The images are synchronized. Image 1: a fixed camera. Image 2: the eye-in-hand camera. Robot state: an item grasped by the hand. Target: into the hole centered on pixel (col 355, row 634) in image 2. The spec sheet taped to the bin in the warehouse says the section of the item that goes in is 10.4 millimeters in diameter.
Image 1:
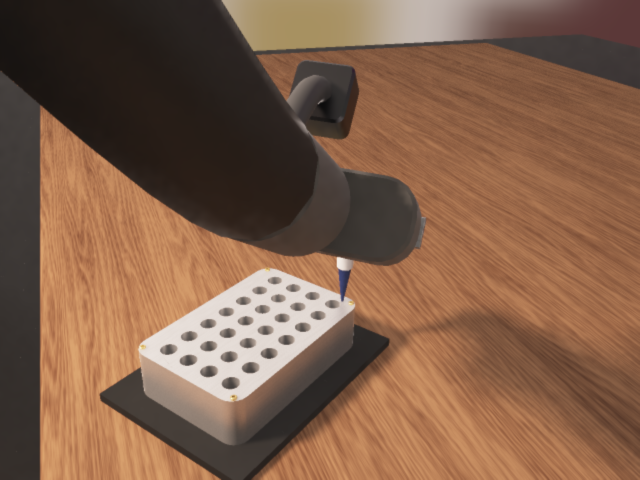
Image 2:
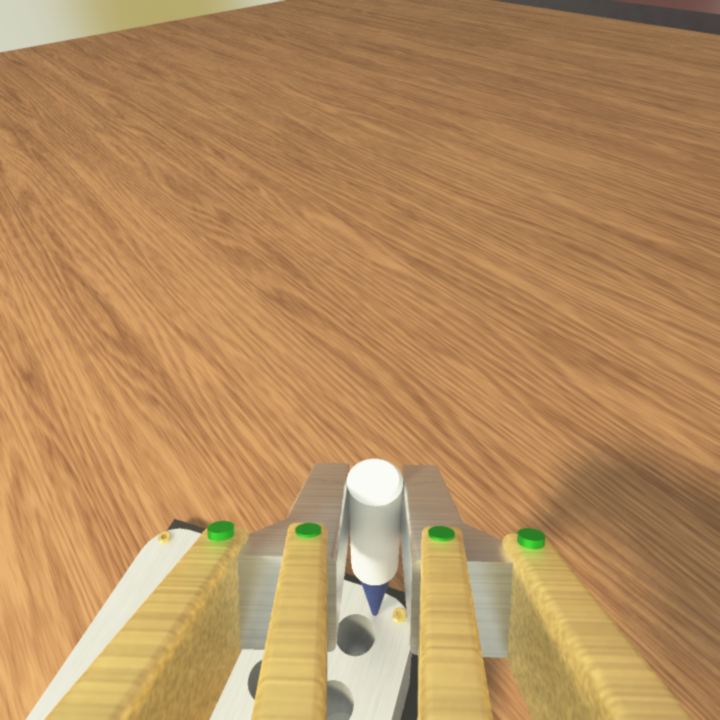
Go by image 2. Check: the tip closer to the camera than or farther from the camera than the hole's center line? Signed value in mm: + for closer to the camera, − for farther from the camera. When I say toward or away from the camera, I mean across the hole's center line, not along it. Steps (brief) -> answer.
Image 2: tip at (374, 612), hole at (355, 634)
Image 1: tip at (342, 301), hole at (332, 304)
Let g be the gap along the axis, d the offset away from image 2's camera, and s the offset to the right in image 2
s ≈ 6.5 mm
In image 2 it looks 5.2 mm out along the axis: 0.36 g + 0.93 d - 0.05 s = 5.2
In image 1 it looks 2.8 mm out along the axis: 0.84 g + 0.54 d - 0.09 s = 2.8
Solving: g = 0.3 mm, d = 5.8 mm
Final answer: -5.8
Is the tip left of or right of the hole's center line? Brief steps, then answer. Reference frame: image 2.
Tip at (374, 612), hole at (355, 634)
Gap along the axis ≈ 0.2 mm
Pushed straight in, it lands at (374, 612)
Its miss has a component of 21.3 px right
Scale that way ≈ 3.26 px/mm
Offset = 21.3 / 3.26 = 6.5 mm
Final answer: right
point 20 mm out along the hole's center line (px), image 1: (333, 282)
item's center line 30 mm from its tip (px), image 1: (344, 268)
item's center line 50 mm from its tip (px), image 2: (374, 527)
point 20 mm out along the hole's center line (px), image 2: (351, 606)
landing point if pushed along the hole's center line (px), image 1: (342, 301)
